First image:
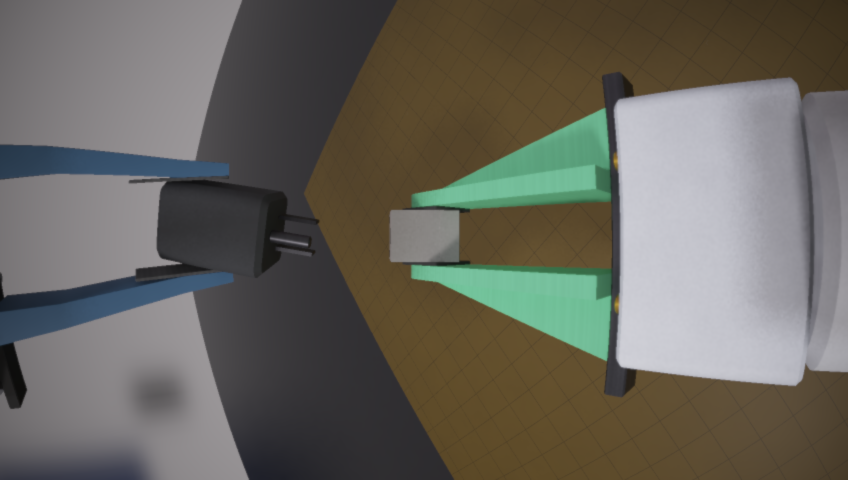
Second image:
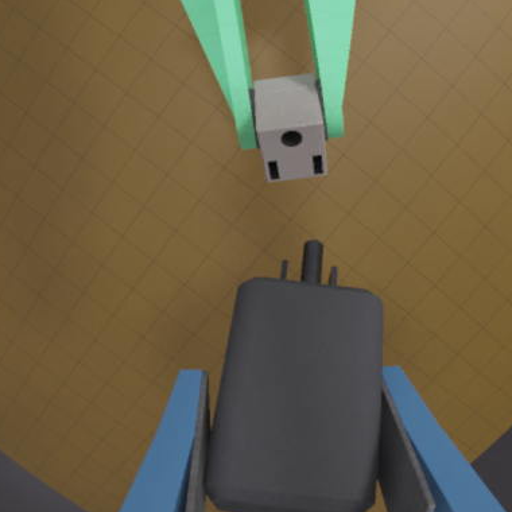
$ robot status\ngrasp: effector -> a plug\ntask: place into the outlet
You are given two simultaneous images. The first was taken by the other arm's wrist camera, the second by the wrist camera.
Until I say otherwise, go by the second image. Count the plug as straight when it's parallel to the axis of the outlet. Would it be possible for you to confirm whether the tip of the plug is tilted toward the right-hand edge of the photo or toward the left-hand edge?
It is tilted toward the right-hand edge.

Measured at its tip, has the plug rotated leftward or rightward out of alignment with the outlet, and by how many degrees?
Rightward, 9°

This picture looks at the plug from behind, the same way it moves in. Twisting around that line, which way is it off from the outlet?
Clockwise.

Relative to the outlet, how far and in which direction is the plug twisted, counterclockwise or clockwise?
It's twisted 10° clockwise.

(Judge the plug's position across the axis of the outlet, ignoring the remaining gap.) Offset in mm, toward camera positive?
-8.1 mm

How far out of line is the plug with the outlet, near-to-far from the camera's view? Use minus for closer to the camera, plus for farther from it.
+8.1 mm
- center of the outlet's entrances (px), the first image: (389, 236)
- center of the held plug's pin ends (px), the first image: (313, 240)
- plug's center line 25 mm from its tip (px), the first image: (253, 229)
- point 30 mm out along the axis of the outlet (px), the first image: (308, 236)
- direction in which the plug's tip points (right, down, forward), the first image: [0.98, 0.16, 0.10]
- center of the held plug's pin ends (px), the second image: (311, 258)
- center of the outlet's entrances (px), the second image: (293, 154)
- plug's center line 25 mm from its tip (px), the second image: (302, 349)
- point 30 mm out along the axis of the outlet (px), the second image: (303, 240)
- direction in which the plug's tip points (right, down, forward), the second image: [0.15, -0.79, 0.60]
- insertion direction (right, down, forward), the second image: [-0.01, -0.78, 0.63]
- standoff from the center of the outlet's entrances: 0.0296 m
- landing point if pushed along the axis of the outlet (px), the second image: (301, 174)
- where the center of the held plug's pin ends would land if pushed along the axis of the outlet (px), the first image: (389, 240)
